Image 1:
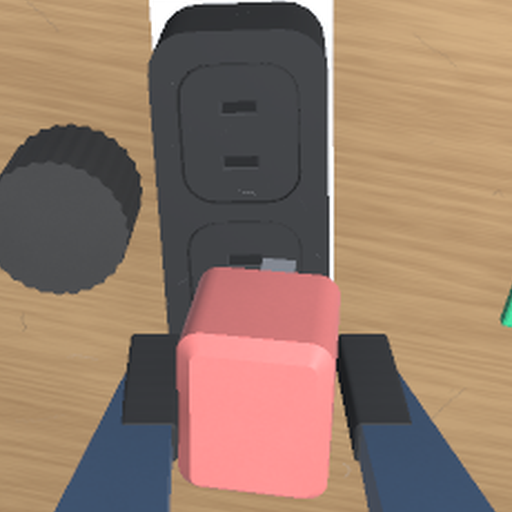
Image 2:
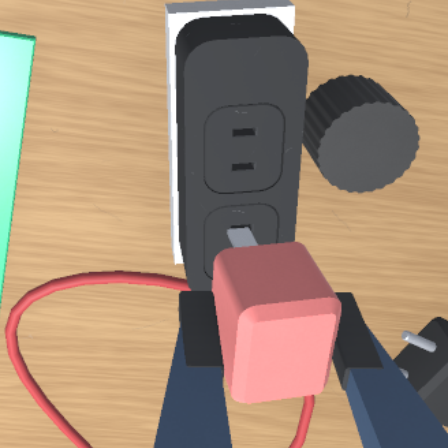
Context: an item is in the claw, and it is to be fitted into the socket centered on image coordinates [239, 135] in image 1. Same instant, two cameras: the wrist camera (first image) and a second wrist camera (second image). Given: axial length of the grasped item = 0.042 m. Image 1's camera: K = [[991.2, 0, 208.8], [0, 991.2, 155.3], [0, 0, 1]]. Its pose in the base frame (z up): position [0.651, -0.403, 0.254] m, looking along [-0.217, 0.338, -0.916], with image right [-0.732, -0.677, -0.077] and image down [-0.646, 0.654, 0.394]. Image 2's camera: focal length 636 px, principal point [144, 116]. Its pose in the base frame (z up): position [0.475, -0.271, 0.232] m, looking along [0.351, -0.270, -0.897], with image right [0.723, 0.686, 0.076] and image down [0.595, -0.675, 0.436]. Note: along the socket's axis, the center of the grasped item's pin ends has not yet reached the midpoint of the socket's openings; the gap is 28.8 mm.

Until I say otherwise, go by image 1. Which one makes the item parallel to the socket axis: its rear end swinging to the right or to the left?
Right
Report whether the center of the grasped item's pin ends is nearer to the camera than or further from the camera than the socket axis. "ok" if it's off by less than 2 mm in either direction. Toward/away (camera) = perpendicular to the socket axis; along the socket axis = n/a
Further
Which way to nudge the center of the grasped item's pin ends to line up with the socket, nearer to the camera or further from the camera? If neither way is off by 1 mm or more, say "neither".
Nearer
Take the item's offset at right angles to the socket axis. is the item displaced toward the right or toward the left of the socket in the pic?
toward the right
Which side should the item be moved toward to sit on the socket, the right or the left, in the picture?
left
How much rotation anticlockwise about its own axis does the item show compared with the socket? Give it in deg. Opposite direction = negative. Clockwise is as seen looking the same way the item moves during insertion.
-3
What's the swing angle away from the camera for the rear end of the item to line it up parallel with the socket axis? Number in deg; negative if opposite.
0
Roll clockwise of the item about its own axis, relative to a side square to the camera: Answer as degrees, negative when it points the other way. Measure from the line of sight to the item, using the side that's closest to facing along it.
-8
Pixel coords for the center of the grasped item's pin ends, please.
[278, 290]
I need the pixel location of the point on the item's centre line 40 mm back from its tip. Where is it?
[253, 418]
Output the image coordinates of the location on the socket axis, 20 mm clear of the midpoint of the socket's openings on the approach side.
[234, 173]
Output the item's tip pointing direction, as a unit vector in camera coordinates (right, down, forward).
[0.17, -0.39, 0.90]
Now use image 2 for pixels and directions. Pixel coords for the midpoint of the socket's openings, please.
[240, 243]
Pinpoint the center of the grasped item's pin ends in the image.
[235, 247]
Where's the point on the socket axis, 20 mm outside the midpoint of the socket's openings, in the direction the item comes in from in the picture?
[254, 282]
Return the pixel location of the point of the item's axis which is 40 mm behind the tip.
[285, 351]
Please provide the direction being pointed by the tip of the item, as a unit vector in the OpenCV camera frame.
[-0.17, -0.43, 0.89]
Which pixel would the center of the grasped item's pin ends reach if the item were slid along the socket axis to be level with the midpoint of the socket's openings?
[218, 193]
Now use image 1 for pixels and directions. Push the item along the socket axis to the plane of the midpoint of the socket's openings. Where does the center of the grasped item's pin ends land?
[280, 223]
